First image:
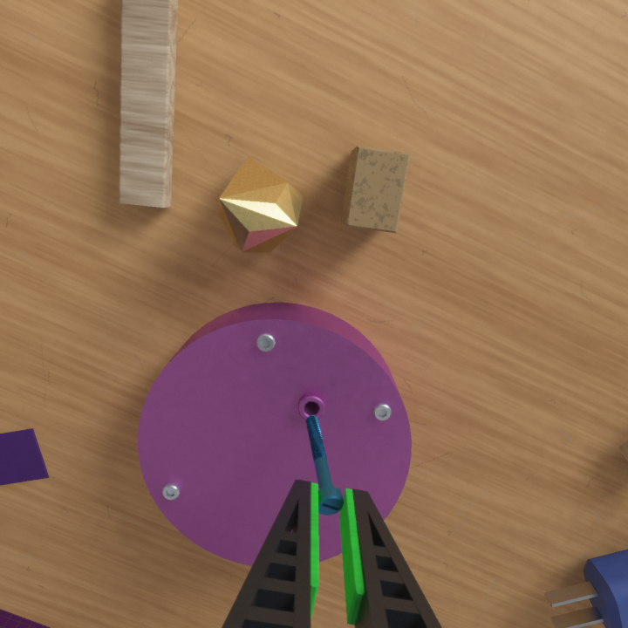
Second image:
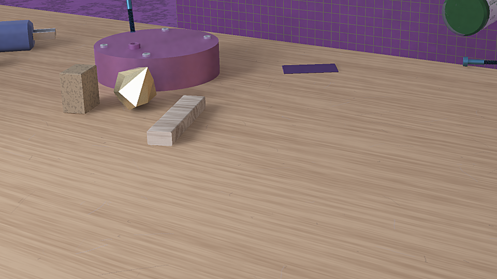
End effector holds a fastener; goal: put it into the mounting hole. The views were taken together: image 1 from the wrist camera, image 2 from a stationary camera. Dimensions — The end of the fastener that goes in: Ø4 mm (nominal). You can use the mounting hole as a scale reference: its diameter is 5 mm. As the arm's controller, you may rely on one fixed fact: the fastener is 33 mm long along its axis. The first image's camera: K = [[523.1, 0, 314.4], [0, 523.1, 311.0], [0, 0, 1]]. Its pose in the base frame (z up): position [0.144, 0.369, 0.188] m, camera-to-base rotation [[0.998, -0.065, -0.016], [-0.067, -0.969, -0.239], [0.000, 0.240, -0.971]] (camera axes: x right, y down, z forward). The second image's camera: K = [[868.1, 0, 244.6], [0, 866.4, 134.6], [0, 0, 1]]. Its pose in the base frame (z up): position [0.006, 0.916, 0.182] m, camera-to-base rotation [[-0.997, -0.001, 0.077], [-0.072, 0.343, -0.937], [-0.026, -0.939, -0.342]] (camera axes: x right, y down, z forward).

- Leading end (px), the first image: (311, 419)
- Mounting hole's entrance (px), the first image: (311, 409)
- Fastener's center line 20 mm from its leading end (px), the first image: (322, 469)
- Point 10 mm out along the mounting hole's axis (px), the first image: (311, 422)
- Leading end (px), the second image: (132, 32)
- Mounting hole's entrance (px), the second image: (134, 43)
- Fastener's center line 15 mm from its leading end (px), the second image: (130, 12)
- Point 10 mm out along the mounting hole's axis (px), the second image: (133, 30)
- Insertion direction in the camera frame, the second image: [0.03, 0.94, 0.34]
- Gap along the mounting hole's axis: 8.4 mm
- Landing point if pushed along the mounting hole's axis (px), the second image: (133, 43)
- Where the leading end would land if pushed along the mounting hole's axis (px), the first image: (311, 408)
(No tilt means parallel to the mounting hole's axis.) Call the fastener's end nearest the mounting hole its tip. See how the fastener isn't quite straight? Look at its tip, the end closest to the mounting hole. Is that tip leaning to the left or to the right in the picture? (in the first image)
Left
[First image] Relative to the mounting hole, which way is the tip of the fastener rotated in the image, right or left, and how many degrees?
Left, 9.0 degrees
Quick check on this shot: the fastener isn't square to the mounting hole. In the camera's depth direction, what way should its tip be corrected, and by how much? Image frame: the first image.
Away from the camera, 18.3°
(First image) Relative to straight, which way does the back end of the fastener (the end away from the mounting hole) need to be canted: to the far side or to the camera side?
Camera side
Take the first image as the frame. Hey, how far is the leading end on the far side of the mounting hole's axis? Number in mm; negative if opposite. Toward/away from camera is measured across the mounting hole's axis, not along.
-0.3
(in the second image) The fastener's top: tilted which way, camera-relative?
Away from the camera.
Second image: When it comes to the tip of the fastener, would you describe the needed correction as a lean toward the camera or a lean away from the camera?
Away
